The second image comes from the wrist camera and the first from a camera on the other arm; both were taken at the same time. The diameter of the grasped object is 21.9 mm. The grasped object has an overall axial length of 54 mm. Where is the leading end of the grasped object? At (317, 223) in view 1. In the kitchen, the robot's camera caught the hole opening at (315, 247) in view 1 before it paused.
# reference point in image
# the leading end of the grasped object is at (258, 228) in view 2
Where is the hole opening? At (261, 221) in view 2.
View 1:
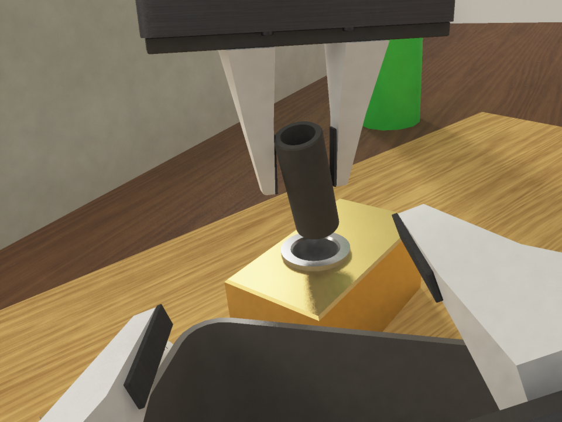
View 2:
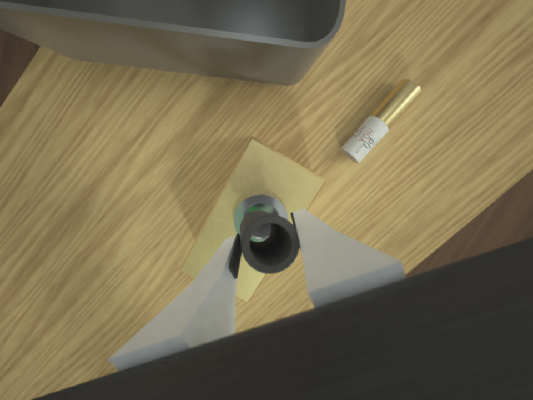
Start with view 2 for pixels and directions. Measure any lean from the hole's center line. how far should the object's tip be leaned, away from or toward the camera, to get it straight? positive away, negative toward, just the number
-15°
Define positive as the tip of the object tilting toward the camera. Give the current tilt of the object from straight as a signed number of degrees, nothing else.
-15
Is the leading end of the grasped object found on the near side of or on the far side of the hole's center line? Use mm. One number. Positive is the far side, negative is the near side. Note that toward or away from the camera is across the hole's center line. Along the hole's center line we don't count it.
0
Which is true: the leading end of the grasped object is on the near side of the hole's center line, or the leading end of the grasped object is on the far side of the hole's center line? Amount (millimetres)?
0 mm
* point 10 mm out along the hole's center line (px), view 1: (314, 230)
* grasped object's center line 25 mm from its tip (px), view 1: (308, 185)
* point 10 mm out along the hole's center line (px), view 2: (261, 226)
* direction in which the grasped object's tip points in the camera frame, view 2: [-0.12, 0.01, 0.99]
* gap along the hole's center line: 14 mm
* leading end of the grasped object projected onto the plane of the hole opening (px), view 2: (258, 220)
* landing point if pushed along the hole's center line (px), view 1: (318, 248)
